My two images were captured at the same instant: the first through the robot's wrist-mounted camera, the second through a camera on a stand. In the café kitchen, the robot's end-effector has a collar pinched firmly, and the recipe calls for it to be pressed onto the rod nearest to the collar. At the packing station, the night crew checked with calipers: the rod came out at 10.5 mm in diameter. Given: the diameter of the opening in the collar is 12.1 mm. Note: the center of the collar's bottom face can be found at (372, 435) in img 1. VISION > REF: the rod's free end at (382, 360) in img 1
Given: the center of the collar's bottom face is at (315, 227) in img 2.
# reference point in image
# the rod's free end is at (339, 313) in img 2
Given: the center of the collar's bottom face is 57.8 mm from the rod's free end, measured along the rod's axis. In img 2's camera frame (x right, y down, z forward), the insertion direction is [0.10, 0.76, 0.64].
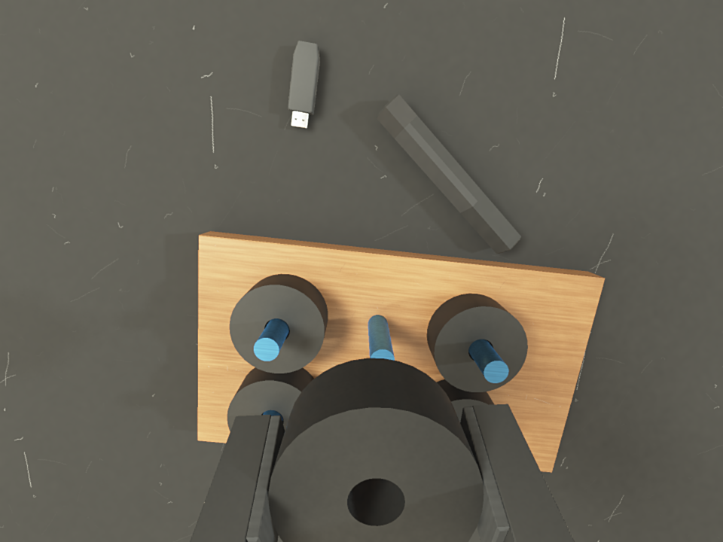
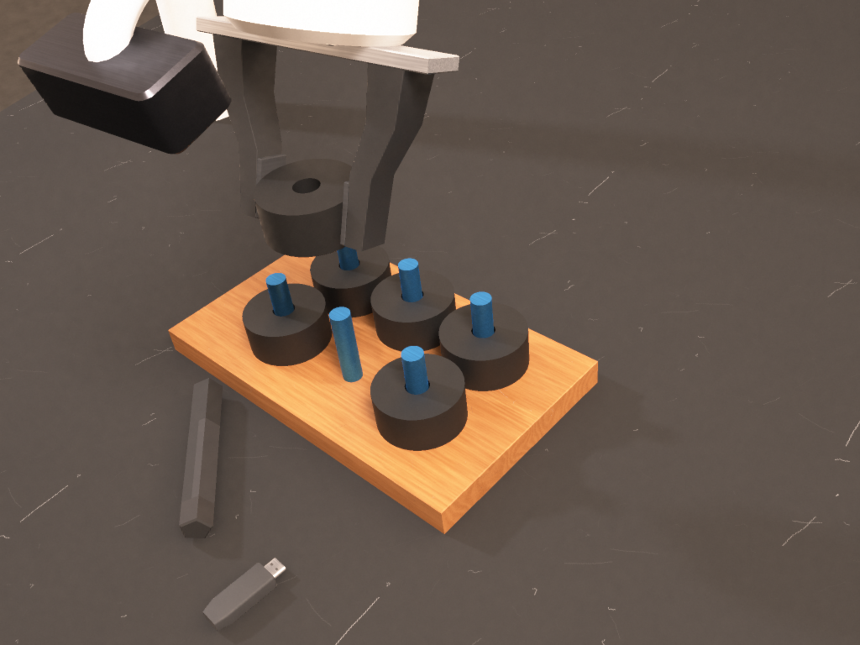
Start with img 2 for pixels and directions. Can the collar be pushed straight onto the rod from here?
No. Shift the collar 2.4 mm right and 10.2 mm to the far side. Then slide it straight on.
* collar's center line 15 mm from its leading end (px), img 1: (374, 479)
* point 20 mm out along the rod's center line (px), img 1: (385, 386)
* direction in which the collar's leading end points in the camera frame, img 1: [0.00, -0.24, 0.97]
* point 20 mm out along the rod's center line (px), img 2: (332, 281)
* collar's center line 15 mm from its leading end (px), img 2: (309, 197)
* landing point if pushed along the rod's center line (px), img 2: (337, 327)
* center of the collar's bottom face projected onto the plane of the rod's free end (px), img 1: (368, 342)
